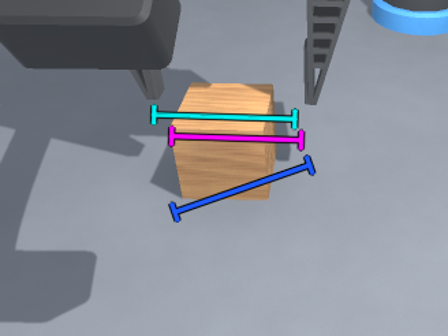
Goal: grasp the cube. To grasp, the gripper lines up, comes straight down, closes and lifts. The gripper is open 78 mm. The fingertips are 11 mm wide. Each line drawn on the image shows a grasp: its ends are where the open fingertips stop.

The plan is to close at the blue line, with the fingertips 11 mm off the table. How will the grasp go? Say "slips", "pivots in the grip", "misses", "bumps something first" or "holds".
slips
